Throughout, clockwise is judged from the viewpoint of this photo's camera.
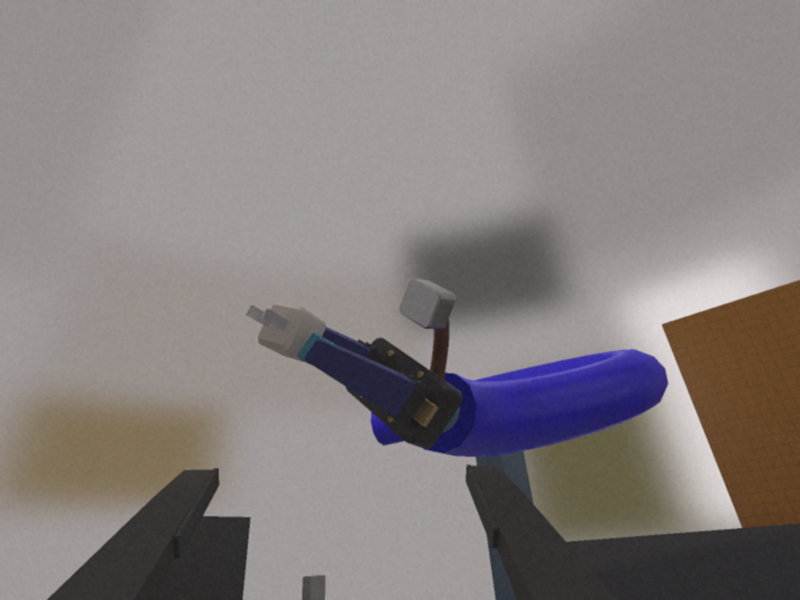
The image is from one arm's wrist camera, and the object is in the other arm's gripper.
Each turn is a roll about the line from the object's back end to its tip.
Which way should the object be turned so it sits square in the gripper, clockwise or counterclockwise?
clockwise

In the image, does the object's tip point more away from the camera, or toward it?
toward

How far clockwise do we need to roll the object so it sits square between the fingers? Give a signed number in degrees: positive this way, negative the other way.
18
